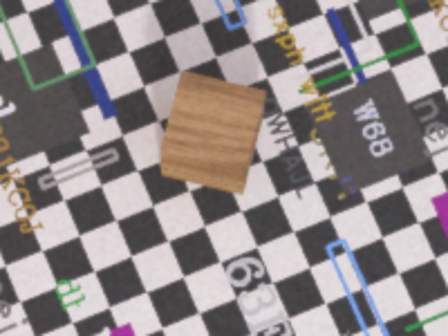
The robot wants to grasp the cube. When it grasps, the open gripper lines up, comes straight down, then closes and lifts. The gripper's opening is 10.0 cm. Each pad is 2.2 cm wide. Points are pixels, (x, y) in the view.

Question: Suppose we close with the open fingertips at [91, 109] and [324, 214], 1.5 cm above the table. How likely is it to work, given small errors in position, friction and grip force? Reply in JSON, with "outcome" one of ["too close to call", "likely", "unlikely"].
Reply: {"outcome": "likely"}
